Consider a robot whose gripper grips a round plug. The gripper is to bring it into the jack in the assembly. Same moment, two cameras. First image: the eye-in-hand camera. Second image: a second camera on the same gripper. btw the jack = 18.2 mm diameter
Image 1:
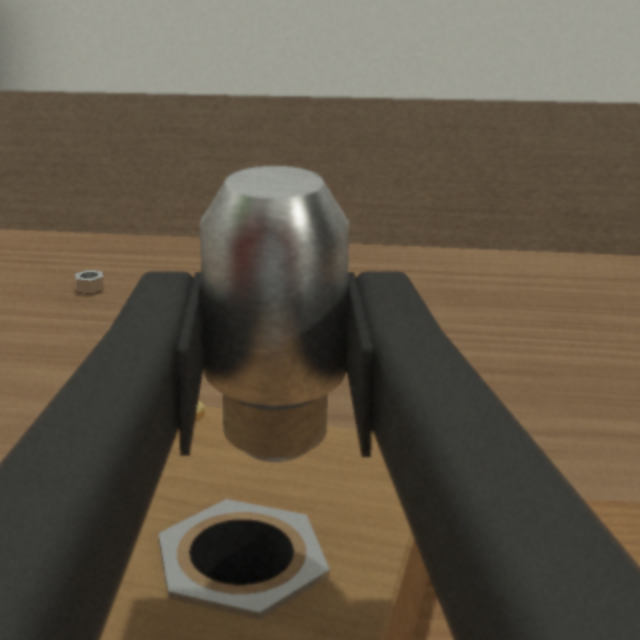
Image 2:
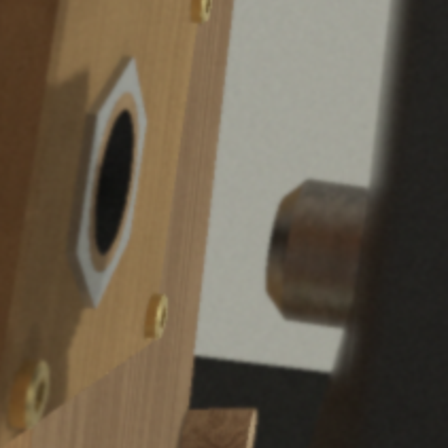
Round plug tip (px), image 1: (275, 440)
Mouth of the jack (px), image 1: (241, 550)
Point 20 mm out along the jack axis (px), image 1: (240, 445)
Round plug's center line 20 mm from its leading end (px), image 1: (274, 333)
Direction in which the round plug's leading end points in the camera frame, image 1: [0.01, 0.97, 0.26]
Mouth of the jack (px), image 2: (114, 181)
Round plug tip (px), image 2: (276, 245)
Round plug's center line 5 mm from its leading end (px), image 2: (316, 251)
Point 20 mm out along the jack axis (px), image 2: (274, 200)
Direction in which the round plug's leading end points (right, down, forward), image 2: [-0.99, -0.13, 0.08]
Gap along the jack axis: 20.8 mm
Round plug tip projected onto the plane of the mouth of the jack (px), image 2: (111, 225)
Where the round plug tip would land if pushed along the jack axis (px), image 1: (275, 550)
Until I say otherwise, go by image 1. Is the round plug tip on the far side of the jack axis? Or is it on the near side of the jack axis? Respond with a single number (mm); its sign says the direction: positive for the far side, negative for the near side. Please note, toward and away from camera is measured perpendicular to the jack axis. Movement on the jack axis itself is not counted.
0.1
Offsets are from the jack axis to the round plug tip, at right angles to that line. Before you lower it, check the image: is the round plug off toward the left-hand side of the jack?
No
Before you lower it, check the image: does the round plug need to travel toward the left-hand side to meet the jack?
Yes
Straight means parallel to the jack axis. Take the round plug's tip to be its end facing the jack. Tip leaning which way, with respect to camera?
Away from the camera.
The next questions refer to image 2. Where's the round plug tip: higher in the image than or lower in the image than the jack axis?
Lower
